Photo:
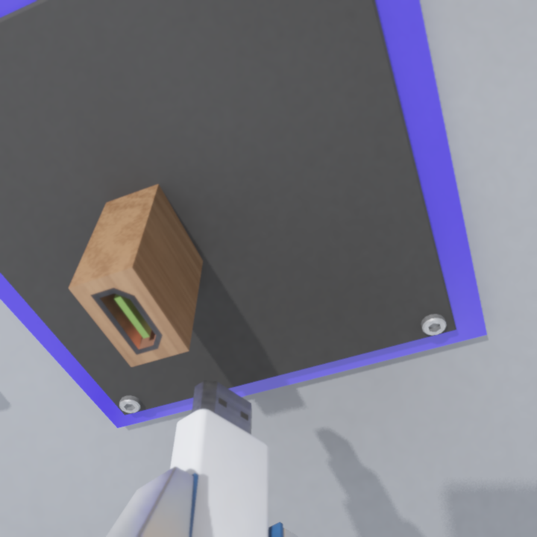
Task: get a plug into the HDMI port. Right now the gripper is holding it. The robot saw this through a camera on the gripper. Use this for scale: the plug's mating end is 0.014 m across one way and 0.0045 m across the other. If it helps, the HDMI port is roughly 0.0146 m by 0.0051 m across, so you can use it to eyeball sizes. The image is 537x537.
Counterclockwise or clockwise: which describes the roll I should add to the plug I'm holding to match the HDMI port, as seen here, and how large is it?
Clockwise, 22°.
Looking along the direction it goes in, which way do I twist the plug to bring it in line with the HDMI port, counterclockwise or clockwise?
Twist it 22° clockwise.
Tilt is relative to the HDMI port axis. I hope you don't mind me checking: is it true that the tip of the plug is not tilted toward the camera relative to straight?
No
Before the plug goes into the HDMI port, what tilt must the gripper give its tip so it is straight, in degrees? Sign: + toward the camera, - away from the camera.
-3°
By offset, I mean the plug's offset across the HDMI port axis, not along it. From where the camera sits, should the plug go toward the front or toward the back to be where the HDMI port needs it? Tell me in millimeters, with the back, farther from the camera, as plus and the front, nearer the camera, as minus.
-15.0 mm
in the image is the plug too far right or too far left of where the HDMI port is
too far right
